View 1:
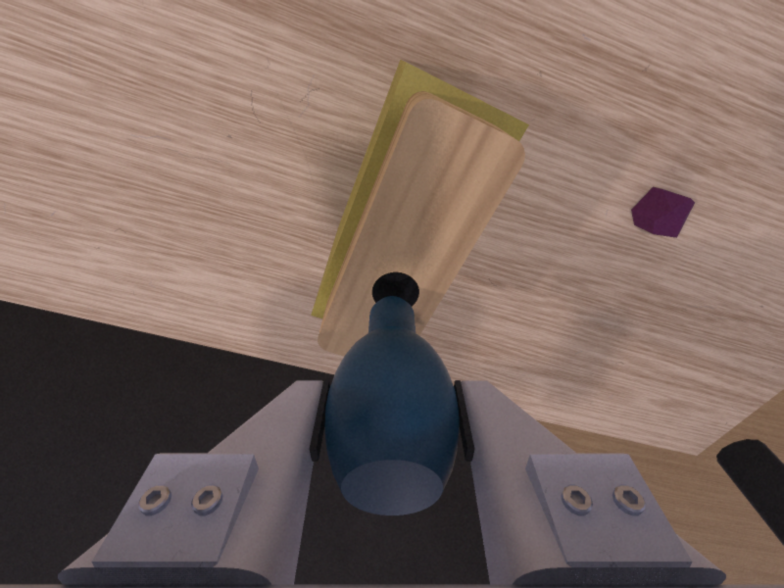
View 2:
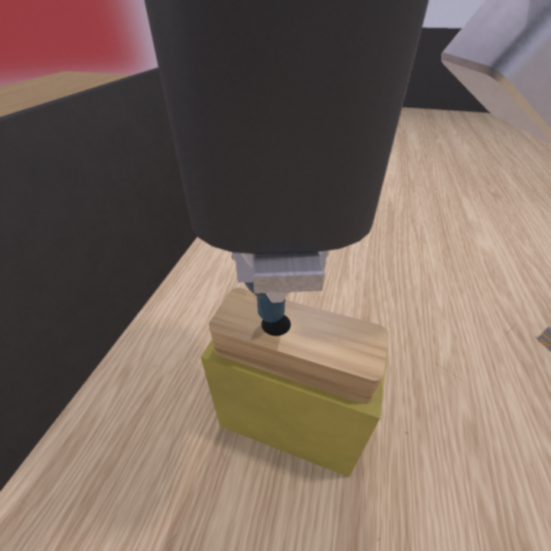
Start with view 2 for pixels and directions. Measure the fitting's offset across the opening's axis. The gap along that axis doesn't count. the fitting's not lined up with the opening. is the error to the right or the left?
to the left

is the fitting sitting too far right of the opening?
no

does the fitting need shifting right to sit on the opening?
yes

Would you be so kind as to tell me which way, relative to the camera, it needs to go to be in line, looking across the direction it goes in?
Toward the camera

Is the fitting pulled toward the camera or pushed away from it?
pushed

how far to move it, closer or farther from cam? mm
closer, 1.2 mm
